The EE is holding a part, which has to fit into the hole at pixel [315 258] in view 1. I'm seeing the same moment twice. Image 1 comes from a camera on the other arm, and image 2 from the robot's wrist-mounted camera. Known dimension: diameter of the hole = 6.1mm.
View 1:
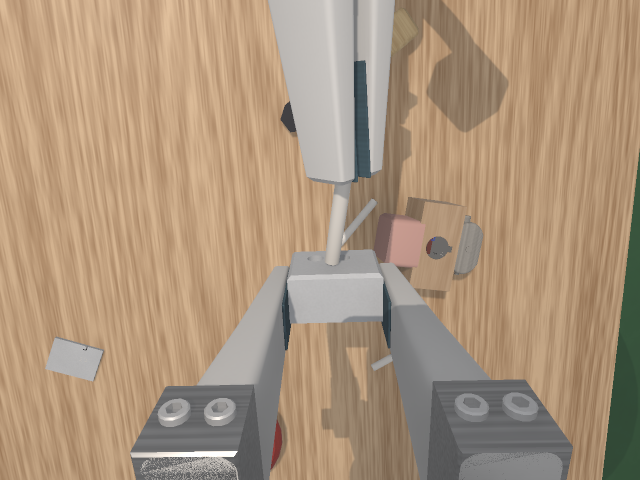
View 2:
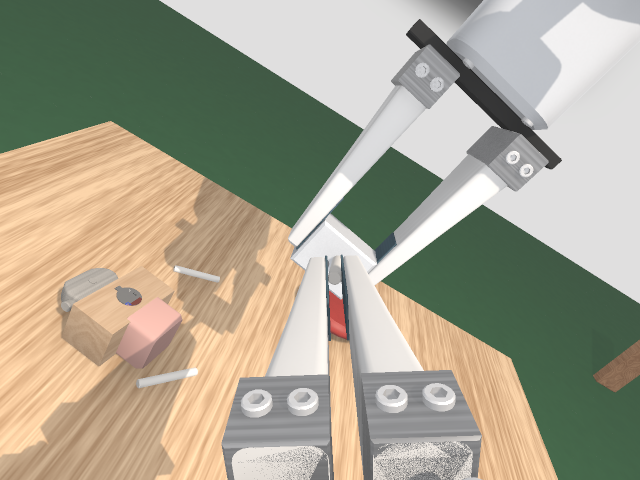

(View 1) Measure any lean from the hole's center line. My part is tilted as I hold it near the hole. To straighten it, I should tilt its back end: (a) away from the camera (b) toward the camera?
a
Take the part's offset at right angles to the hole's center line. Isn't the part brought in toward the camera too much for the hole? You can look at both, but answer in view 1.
Yes
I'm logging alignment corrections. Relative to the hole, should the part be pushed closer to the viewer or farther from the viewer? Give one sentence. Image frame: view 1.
It should be pushed farther from the viewer.
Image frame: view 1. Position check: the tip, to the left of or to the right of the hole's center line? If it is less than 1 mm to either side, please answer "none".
Right
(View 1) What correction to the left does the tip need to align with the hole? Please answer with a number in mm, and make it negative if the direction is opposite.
5.9
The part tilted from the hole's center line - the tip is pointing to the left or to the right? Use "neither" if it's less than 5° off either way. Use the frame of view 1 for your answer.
Left
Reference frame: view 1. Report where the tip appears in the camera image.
[331, 262]
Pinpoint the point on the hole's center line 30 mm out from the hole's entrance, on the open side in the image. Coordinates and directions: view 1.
[312, 179]
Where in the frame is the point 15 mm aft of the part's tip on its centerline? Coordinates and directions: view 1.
[336, 225]
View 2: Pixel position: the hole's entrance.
[338, 276]
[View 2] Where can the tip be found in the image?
[337, 260]
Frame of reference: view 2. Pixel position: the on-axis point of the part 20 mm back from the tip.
[336, 268]
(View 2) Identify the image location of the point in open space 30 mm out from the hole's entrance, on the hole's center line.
[336, 307]
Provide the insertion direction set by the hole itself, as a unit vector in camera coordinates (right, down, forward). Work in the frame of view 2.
[0.09, -0.35, 0.93]
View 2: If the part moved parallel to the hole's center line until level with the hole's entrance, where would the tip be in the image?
[337, 260]
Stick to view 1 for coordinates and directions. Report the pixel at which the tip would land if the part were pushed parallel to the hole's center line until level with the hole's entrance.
[331, 264]
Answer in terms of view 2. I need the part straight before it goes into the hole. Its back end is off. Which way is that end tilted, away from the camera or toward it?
Toward the camera.
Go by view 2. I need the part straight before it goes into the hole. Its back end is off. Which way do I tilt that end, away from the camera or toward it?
Away from the camera.
